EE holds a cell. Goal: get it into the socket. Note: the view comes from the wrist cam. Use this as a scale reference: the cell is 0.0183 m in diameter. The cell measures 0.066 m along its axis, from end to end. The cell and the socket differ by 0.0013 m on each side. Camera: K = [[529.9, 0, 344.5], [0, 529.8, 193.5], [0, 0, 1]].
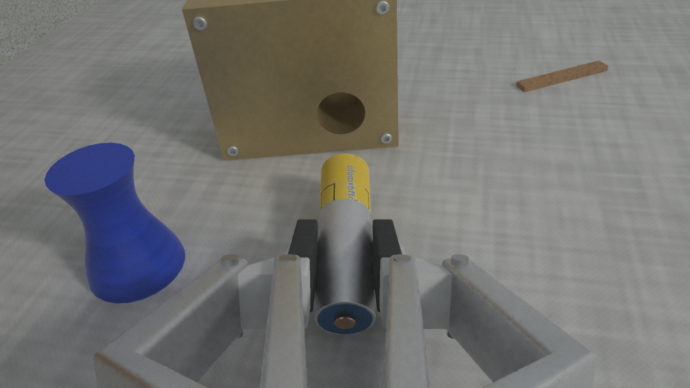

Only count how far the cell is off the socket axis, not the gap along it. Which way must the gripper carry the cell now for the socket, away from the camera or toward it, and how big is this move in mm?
Toward the camera, 3.5 mm.
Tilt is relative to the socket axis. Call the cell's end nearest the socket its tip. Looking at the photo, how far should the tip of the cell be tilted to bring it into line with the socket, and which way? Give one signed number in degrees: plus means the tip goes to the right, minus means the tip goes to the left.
-2°
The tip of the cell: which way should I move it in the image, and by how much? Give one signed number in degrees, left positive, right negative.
2°
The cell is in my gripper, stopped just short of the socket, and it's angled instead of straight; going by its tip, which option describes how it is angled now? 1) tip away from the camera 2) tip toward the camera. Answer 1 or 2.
2
